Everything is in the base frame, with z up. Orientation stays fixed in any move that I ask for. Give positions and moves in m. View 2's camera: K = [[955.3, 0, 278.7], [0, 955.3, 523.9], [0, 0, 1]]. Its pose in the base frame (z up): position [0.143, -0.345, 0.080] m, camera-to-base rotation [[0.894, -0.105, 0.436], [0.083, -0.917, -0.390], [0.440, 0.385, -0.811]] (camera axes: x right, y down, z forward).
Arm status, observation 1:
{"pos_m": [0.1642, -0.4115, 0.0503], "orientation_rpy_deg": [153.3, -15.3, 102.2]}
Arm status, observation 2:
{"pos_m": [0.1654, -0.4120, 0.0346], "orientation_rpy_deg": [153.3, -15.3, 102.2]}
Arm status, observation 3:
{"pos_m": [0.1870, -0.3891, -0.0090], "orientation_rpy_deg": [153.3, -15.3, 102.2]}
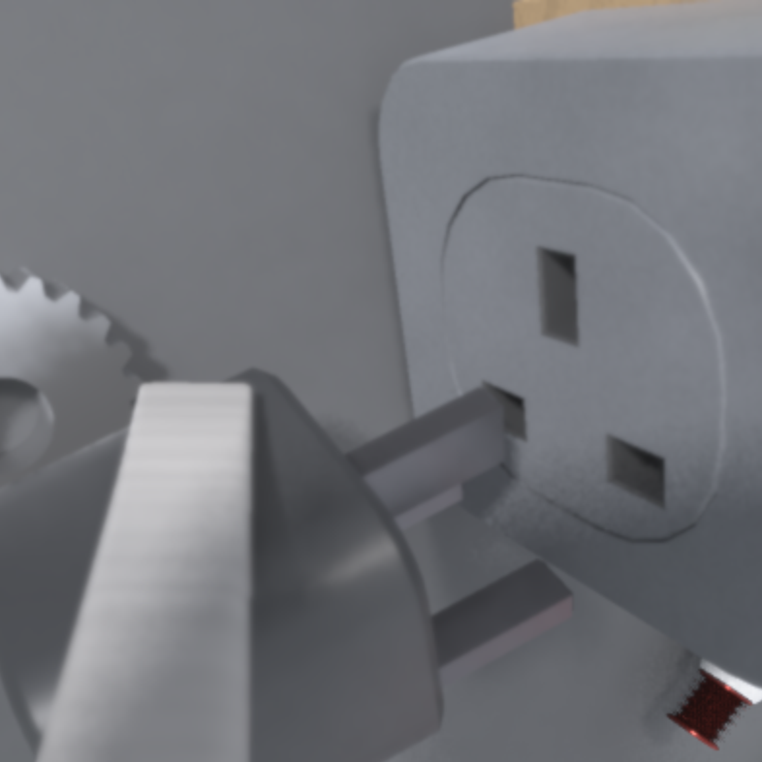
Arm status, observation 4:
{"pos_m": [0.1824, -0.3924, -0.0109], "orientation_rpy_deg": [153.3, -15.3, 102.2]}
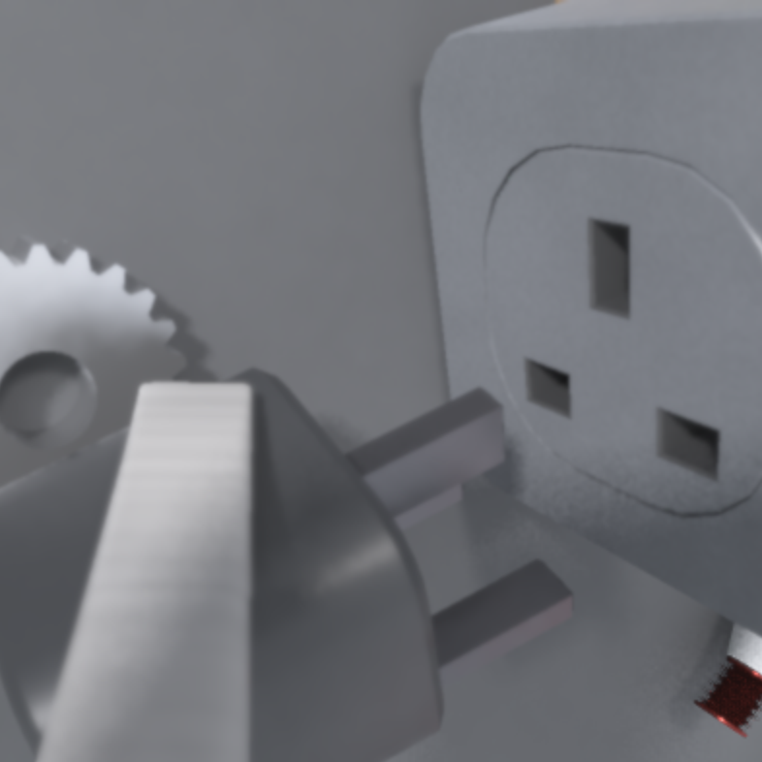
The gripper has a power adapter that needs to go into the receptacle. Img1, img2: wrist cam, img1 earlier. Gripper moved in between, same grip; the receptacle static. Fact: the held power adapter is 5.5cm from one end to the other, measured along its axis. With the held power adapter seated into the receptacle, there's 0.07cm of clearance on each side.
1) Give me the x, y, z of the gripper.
[0.1824, -0.3924, -0.0109]
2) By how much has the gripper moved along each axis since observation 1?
[0.0182, 0.0191, -0.0612]
